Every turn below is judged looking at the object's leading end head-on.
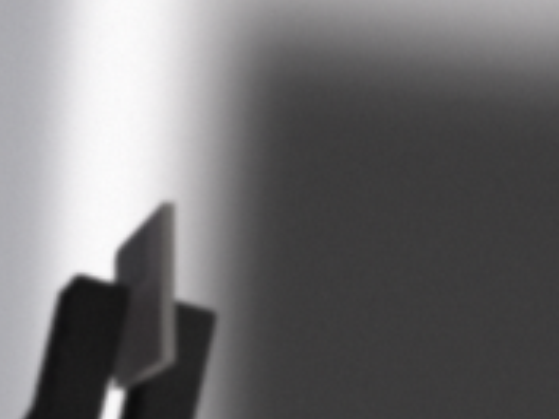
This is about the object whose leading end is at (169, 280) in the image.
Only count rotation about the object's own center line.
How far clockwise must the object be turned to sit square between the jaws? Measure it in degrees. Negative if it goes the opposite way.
12
